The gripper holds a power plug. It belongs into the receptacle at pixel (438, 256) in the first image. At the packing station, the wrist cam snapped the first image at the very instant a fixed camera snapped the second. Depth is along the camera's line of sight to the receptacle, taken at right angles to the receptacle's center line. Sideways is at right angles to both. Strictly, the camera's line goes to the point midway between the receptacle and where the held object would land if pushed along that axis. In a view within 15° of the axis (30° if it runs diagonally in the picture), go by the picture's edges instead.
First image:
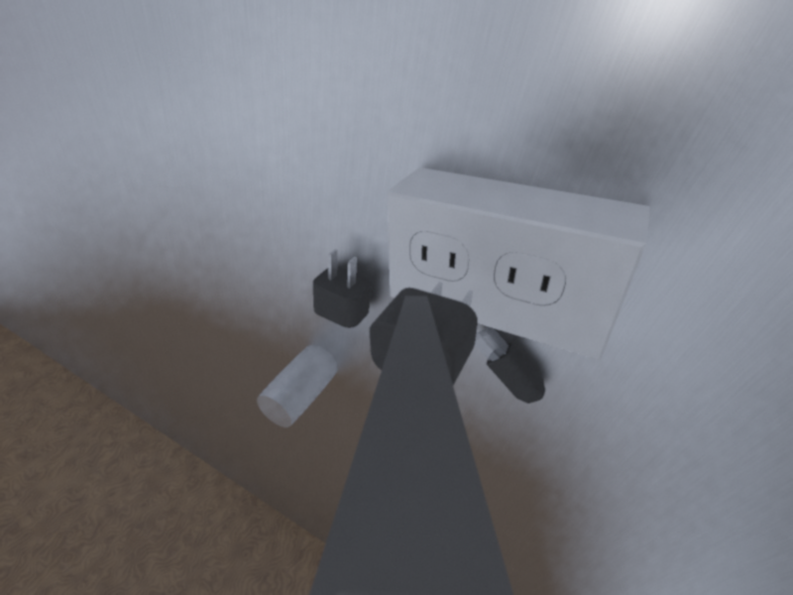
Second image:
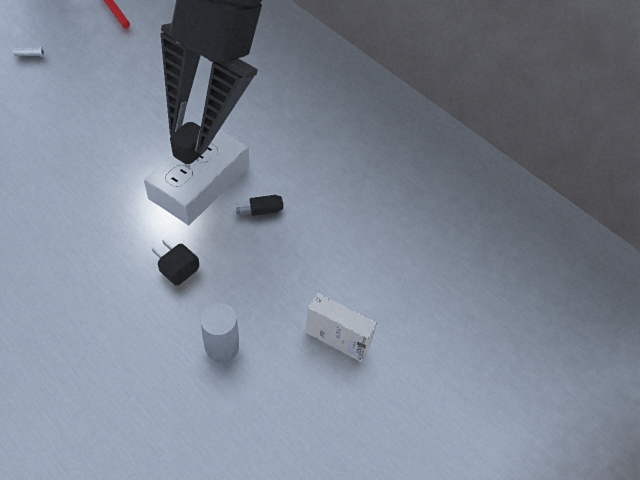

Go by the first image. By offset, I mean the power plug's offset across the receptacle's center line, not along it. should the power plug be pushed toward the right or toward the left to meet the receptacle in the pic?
toward the left
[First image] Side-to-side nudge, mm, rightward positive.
-14 mm
